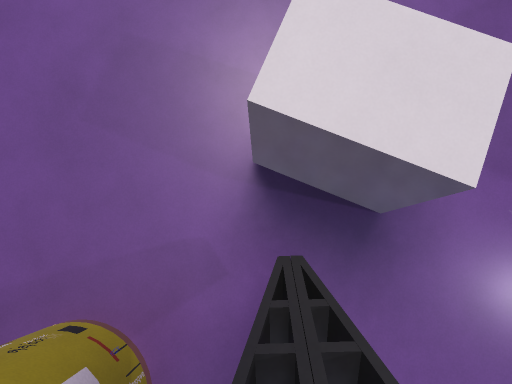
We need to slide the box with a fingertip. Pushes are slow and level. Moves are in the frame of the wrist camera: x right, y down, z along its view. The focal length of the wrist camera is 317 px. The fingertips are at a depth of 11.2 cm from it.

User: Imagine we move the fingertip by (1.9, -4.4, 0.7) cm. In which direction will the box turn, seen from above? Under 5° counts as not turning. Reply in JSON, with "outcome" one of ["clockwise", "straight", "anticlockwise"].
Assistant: {"outcome": "straight"}
